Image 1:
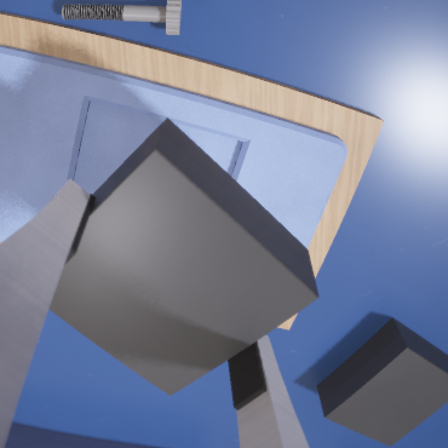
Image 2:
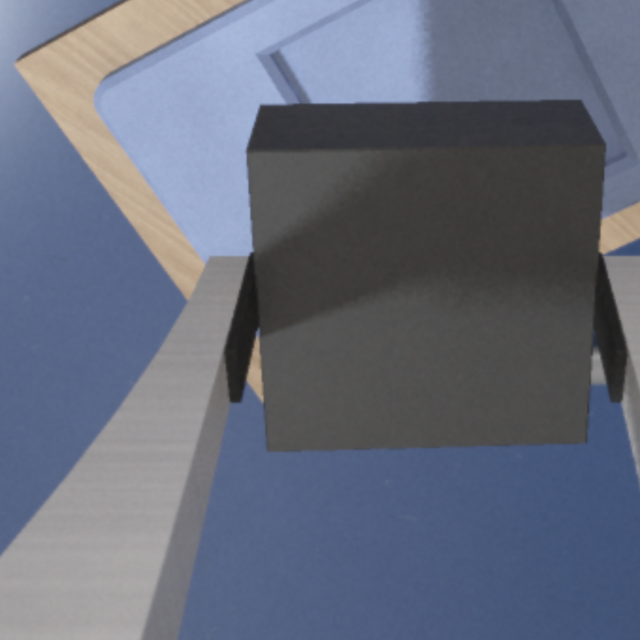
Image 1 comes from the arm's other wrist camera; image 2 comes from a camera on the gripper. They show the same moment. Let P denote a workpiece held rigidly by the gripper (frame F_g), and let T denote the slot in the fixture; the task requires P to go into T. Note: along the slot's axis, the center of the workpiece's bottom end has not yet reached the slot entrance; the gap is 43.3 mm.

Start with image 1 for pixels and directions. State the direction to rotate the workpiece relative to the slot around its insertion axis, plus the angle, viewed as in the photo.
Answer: counterclockwise, 27.7°
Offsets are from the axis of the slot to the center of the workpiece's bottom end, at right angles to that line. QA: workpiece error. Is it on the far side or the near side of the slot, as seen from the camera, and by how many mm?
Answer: Near side, 3.9 mm
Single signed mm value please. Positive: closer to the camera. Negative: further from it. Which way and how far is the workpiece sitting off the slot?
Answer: 3.9
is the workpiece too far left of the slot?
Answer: no
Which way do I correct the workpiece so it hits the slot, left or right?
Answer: left
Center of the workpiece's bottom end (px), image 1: [173, 247]
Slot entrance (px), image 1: [146, 193]
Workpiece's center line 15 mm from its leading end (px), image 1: [167, 276]
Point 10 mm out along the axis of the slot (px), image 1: [144, 204]
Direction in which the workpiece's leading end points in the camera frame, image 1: [0.11, -0.44, 0.89]
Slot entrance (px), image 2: [453, 110]
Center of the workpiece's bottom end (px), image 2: [422, 246]
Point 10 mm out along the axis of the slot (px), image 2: [455, 128]
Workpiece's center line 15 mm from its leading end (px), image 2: [425, 283]
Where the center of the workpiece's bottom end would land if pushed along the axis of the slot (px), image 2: [419, 151]
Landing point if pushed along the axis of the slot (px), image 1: [178, 188]
